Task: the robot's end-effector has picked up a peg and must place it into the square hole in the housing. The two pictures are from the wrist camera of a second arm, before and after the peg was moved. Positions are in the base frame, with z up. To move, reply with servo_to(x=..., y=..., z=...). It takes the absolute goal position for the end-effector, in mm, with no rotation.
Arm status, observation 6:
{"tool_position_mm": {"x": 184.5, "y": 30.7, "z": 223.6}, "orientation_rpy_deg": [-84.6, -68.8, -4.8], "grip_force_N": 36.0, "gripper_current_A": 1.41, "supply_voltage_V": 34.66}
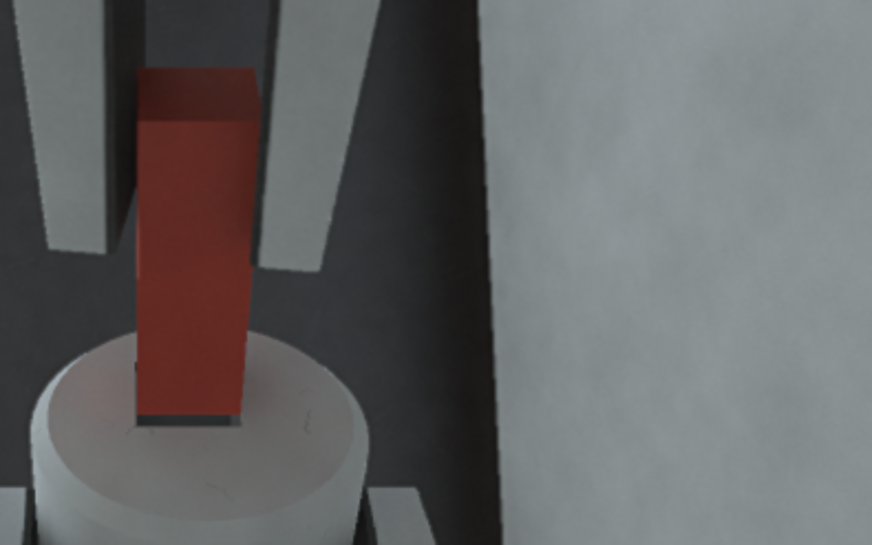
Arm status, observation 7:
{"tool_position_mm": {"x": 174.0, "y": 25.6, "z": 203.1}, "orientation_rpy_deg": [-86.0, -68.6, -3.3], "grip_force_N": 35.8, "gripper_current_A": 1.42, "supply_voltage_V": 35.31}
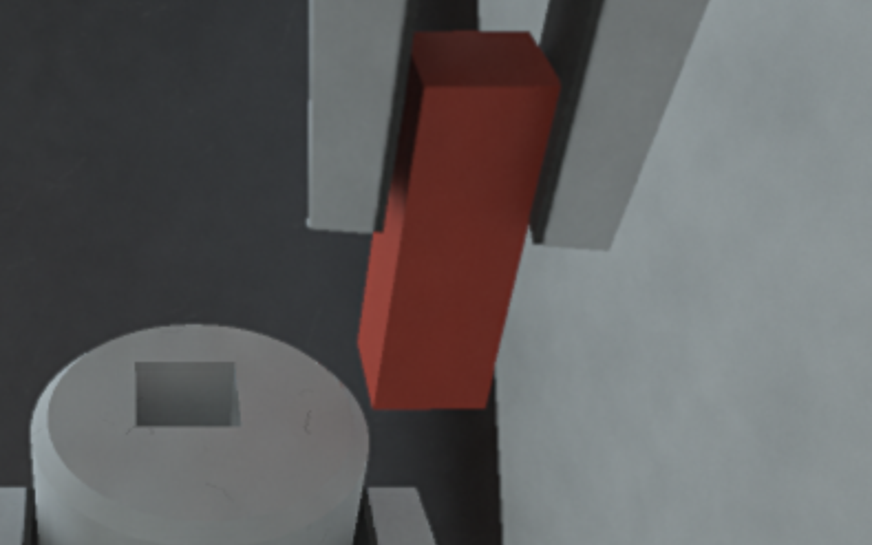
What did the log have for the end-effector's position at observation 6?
{"x": 184.5, "y": 30.7, "z": 223.6}
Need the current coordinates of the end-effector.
{"x": 174.0, "y": 25.6, "z": 203.1}
